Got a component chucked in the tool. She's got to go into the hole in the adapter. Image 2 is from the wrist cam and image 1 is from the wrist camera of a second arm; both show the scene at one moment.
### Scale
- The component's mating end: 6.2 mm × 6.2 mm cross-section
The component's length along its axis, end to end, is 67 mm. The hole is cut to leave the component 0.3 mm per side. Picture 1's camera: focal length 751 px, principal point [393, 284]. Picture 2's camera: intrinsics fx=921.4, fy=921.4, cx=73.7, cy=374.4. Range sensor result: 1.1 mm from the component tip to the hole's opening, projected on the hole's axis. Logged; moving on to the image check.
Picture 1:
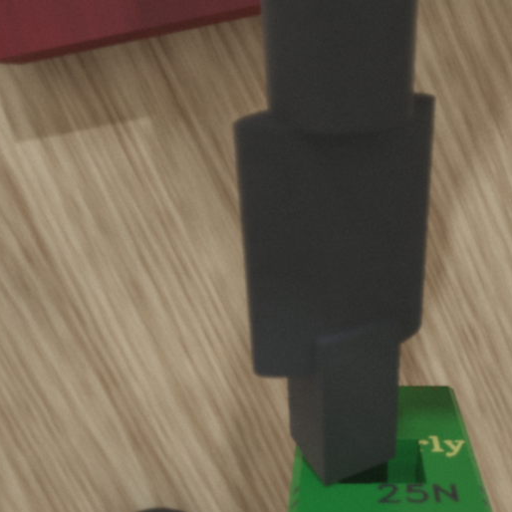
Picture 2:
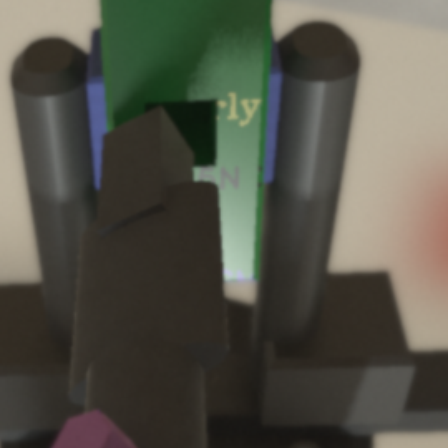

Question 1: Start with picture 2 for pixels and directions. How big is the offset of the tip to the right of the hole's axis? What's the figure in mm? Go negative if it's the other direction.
-3.1
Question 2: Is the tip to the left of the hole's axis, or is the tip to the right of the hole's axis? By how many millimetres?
3.1 mm left
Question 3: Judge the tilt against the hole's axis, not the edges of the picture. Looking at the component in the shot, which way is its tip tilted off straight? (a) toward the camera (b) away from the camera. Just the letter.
a
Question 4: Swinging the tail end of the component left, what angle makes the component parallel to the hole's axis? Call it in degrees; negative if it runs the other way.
-1
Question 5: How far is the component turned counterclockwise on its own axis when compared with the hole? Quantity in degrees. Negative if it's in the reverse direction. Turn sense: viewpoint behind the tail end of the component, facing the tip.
28
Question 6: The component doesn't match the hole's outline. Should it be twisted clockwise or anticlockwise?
clockwise
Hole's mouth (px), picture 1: [380, 460]
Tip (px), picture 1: [342, 448]
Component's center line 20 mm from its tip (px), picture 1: [340, 222]
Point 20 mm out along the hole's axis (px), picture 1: [388, 216]
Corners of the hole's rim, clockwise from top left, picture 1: [338, 439], [418, 439], [427, 483], [338, 484]
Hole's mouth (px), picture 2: [181, 135]
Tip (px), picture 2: [148, 142]
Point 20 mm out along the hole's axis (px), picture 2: [188, 244]
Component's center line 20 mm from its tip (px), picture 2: [146, 300]
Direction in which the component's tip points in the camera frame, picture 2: [0.06, -0.79, 0.61]
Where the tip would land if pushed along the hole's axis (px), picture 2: [148, 137]
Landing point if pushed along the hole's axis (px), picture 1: [341, 460]
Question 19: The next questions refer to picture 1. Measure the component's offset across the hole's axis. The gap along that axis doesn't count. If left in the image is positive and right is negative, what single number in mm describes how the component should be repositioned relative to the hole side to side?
-3.1 mm
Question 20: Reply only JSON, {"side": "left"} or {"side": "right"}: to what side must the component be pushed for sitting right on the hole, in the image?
{"side": "right"}
